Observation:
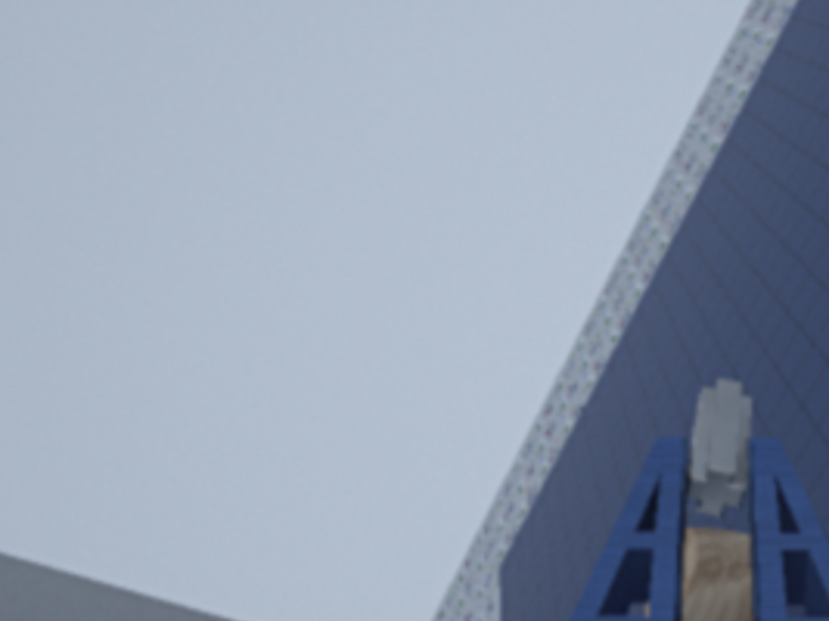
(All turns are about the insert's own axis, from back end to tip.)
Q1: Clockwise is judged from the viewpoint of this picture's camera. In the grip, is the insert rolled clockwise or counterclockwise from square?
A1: clockwise

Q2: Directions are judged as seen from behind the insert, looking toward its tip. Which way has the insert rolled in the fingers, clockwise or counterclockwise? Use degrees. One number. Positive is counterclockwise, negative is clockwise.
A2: -12.8
